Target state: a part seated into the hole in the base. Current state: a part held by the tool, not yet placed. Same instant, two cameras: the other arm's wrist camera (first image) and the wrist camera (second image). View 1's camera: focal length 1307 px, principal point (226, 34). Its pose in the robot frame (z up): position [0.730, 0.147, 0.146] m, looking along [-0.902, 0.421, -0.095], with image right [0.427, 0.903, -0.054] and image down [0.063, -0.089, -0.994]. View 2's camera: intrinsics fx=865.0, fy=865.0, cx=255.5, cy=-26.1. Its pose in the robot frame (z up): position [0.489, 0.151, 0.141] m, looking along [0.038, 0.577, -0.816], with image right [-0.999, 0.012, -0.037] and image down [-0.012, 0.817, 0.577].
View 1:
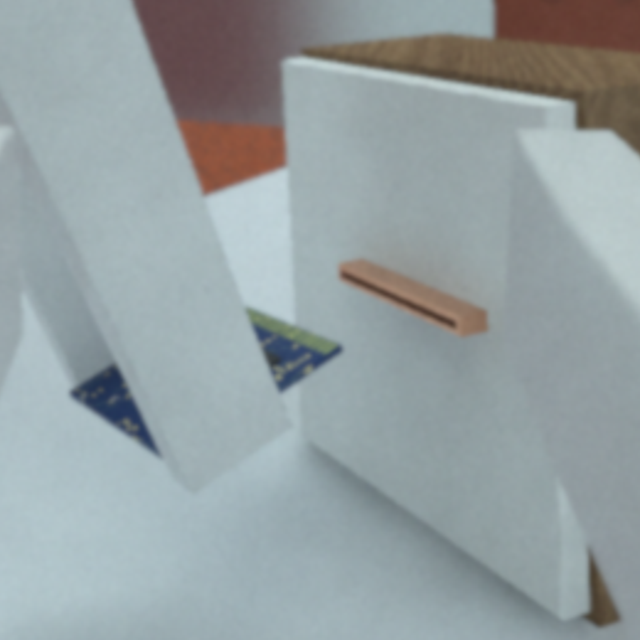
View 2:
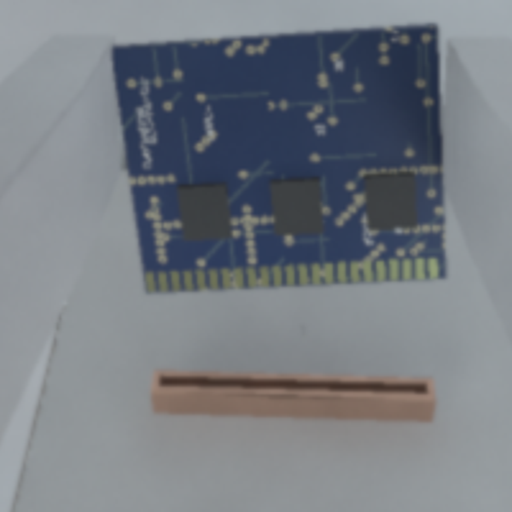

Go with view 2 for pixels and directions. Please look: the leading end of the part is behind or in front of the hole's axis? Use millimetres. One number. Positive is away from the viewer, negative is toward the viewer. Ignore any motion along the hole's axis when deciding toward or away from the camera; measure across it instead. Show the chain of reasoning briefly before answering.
View 2: leading end at (294, 284), hole at (292, 384)
View 1: leading end at (279, 321), hole at (394, 297)
Let g be the gap along the axis, d the offset away from view 2's camera, and s the offset to the right in view 2
s ≈ 0.0 mm
In view 2 it looks 14.3 mm out along the axis: 0.49 g + 0.87 d = 14.3
In view 1 it looks 25.0 mm out along the axis: 0.86 g + 0.18 d + 0.47 s = 25.0
Solving: g = 29.1 mm, d = 0.1 mm
So: 0.1
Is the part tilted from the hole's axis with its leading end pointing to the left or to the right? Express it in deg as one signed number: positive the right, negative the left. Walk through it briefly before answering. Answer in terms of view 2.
Leading end at (294, 284)
30 mm back along its center line: (279, 110)
If it were straight, that would be at (297, 150)
The difference has a component of 20.2 px to the left
At about 7.05 px/mm, that's 20.2 / 7.05 = 2.9 mm
Its tail end leans asin(2.9 / 30) = 6° that way, so its leading end points to the right
So: 6
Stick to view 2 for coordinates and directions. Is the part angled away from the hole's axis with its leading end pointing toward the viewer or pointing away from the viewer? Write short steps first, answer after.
If it were straight, the part would be seen about 35° from end-on
It's seen about 54° from end-on
Its tail end leans 54 - 35 = 19° away from the viewer, so its leading end points toward the viewer
So: toward
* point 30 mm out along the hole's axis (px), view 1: (274, 322)
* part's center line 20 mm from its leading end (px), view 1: (203, 370)
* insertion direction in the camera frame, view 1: [0.90, -0.09, 0.42]
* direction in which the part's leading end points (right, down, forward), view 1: [0.80, -0.40, 0.45]
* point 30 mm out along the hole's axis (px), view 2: (294, 280)
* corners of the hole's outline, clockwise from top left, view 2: (160, 375), (426, 383), (427, 393), (158, 386)
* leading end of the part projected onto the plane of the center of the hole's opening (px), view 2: (292, 384)
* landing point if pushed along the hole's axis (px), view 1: (394, 297)
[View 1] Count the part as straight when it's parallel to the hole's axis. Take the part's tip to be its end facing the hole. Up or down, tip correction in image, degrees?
Down 19°
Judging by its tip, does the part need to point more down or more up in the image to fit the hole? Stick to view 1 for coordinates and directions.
down
